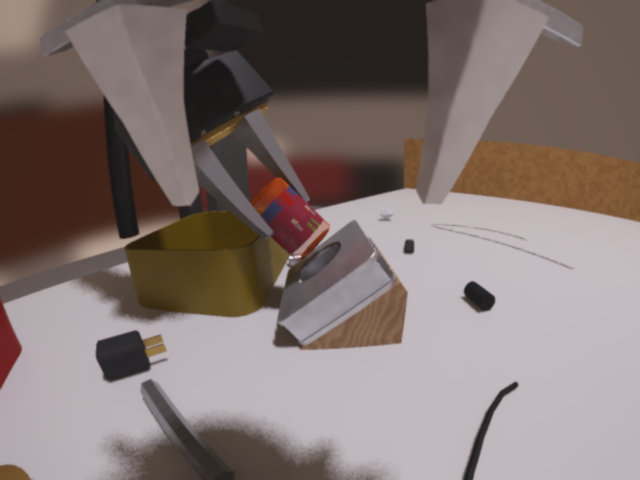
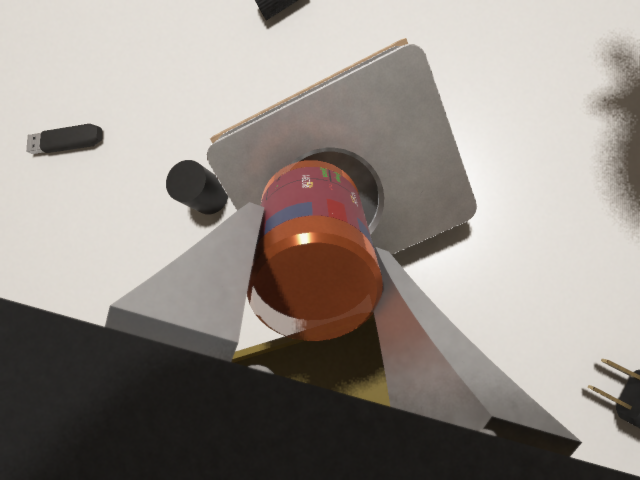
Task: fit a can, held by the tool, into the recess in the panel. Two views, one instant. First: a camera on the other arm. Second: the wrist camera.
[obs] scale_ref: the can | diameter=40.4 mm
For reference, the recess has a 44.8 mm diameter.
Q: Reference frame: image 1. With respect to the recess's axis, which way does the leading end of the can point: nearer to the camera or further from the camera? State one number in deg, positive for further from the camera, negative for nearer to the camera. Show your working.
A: If it were straight, the can would be seen about 77° from end-on
It's seen about 82° from end-on
Its tail end leans 82 - 77 = 5° further from the camera, so its leading end points nearer to the camera
Answer: -5
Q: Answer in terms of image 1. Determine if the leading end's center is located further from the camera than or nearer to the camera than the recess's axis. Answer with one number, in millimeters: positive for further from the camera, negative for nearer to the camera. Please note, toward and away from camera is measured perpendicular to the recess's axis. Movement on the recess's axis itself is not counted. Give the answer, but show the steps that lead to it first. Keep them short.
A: Image 1: leading end at [314, 243], recess at [317, 261]
Image 2: leading end at [310, 205], recess at [329, 203]
Let g be the gap along the axis, d the offset away from image 1's camera, and s the offset to the right in image 1
s ≈ 7.5 mm
In image 1 it looks 12.4 mm out along the axis: 0.96 g + 0.29 d = 12.4
In image 2 it looks -7.6 mm across the axis (right is positive): -0.9 d - 0.44 s = -7.6
Solving: g = 11.5 mm, d = 4.8 mm
Answer: +4.8
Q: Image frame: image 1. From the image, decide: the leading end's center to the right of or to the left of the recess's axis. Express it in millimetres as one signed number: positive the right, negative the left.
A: +7.5
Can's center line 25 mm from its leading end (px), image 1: [292, 223]
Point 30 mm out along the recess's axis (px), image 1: [293, 233]
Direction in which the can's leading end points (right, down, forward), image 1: [0.72, 0.68, 0.15]
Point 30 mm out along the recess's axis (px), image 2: [334, 227]
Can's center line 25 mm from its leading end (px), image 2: [312, 236]
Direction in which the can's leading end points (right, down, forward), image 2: [-0.04, -0.52, 0.85]
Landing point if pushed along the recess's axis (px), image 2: [310, 196]
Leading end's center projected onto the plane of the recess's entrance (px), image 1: [323, 254]
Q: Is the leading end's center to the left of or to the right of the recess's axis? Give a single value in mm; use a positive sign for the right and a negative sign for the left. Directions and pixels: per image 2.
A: -7.9
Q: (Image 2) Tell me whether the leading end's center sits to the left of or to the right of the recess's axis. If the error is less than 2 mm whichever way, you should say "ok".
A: Left
